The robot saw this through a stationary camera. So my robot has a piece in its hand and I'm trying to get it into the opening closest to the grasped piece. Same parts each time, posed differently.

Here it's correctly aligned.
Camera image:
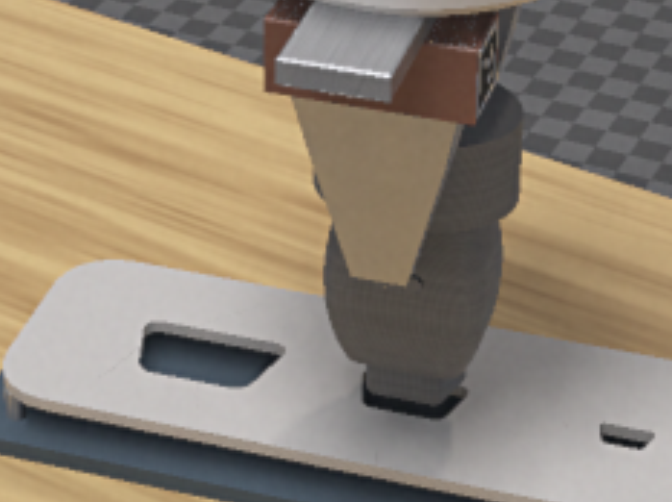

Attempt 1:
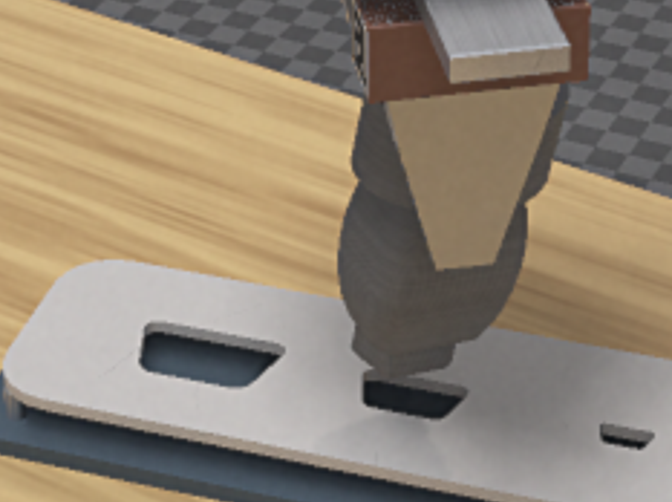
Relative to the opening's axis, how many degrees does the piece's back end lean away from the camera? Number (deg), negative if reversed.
-2.3
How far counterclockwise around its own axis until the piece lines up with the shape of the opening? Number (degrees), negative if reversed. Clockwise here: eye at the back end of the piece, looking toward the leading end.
-44.5
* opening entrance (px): (409, 395)
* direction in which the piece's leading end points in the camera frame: [-0.13, 0.84, 0.53]

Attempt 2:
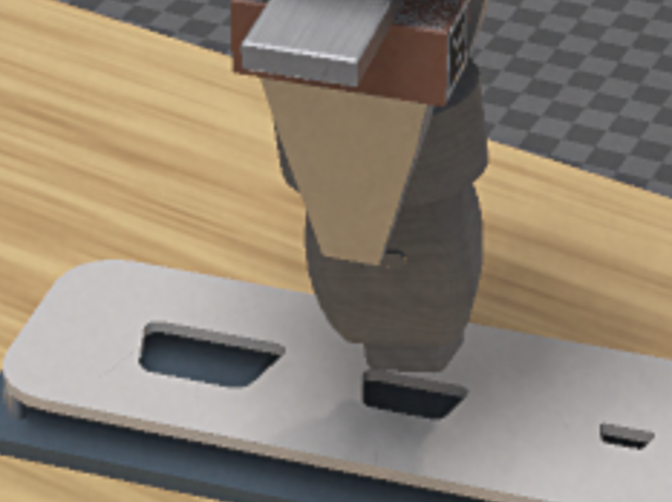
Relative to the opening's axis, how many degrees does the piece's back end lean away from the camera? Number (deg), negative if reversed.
-2.6
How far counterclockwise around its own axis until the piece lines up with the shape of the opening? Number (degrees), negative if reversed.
-4.8
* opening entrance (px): (409, 395)
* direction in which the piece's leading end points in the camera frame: [0.16, 0.85, 0.51]
